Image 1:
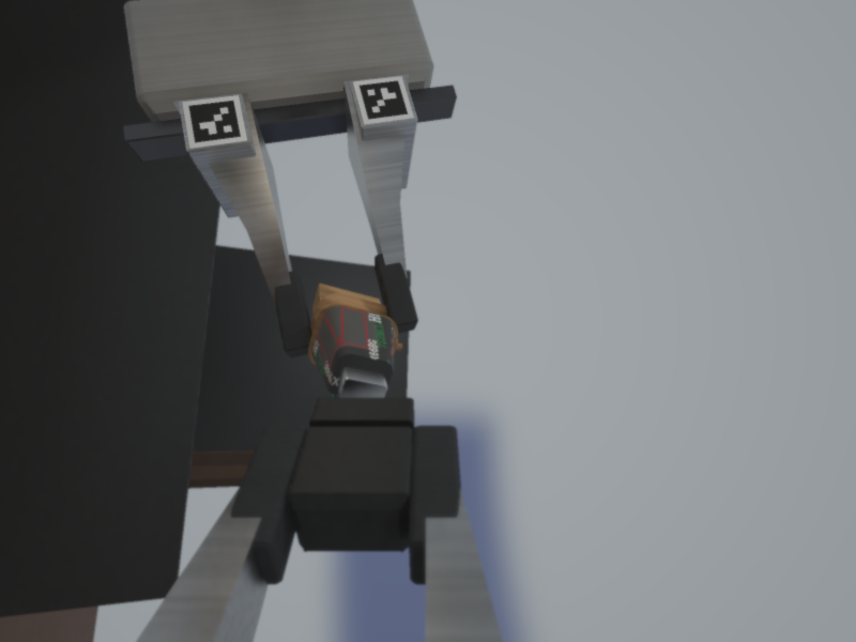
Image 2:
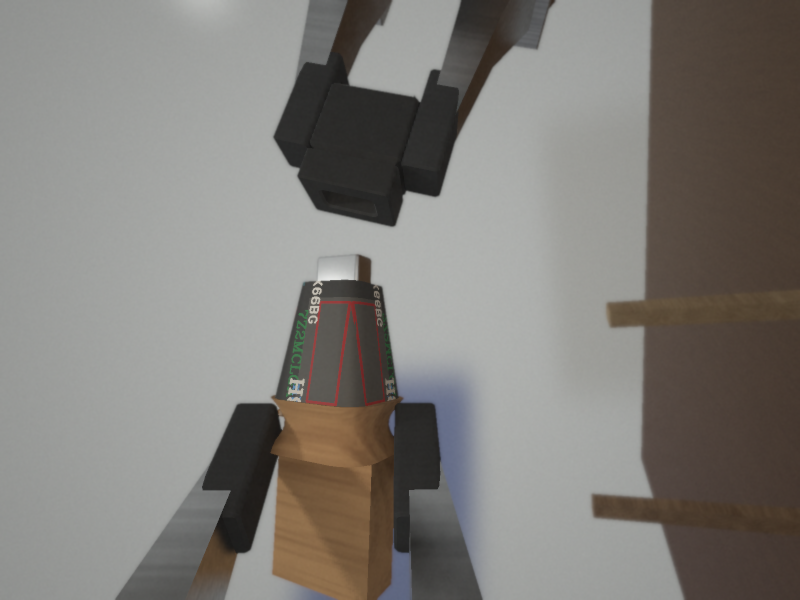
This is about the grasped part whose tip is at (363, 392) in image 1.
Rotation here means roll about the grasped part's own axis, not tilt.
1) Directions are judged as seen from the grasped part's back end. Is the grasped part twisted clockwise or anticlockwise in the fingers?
Anticlockwise
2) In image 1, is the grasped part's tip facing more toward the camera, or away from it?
Toward
